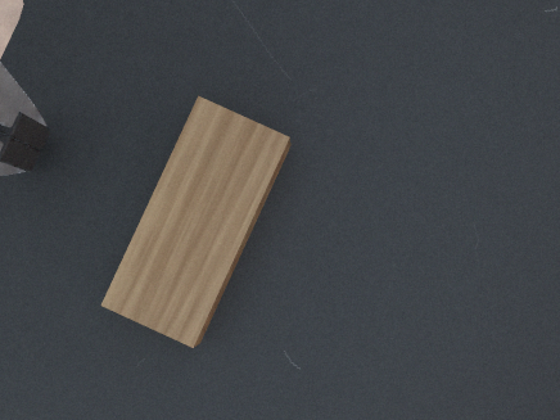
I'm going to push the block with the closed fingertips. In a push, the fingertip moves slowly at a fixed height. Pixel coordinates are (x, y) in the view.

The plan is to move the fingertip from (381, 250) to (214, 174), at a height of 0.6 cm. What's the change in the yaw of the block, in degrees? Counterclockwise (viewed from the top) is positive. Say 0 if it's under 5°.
28
